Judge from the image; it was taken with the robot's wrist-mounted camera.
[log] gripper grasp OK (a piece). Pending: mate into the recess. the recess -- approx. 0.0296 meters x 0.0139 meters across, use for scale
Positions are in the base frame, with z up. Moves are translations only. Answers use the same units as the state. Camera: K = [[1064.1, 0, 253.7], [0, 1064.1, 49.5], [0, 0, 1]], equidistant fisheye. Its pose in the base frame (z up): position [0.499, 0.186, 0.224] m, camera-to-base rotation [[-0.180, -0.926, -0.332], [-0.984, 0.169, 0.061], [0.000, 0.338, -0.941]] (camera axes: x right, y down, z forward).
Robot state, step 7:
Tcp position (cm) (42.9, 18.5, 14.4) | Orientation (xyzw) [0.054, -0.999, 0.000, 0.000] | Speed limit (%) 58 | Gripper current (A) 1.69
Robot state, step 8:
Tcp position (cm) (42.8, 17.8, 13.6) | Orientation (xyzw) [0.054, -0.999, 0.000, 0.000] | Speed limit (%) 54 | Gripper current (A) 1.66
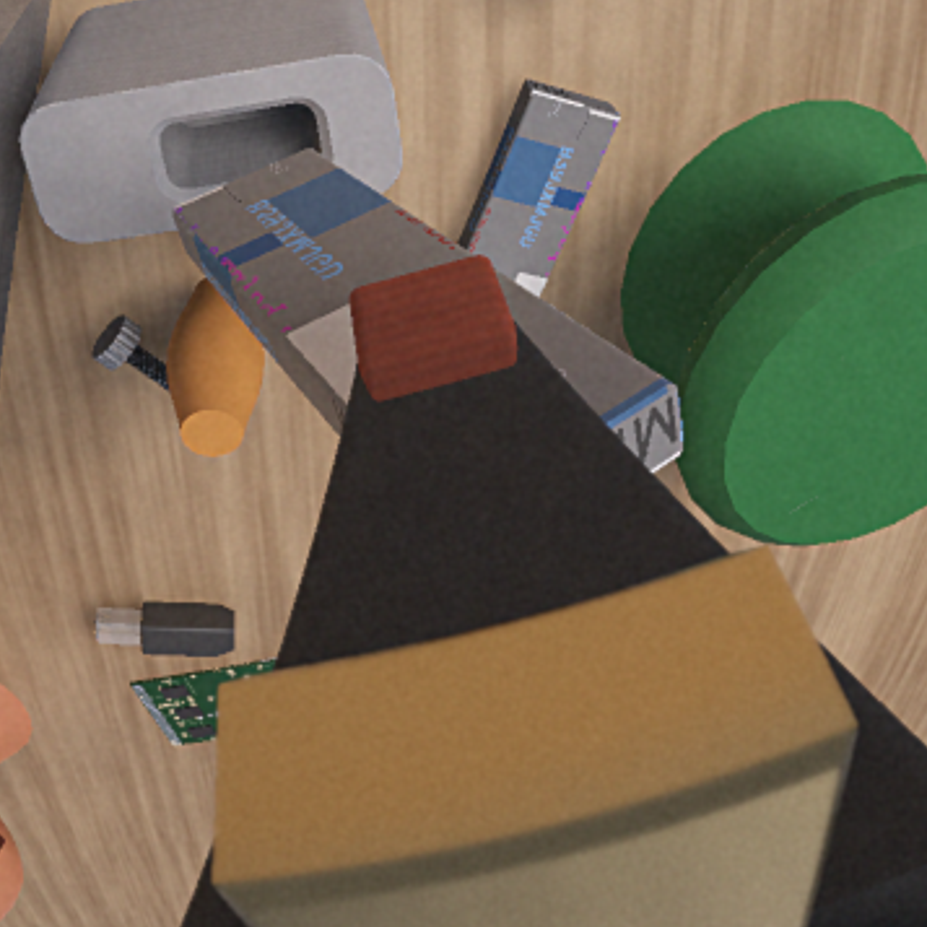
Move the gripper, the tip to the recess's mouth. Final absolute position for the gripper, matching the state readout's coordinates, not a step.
(42.3, 18.1, 10.5)
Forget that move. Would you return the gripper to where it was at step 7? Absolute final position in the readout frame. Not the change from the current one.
(42.9, 18.5, 14.4)
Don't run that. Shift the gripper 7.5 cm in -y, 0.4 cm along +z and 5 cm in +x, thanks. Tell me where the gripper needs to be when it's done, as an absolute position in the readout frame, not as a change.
(47.8, 10.3, 14.0)
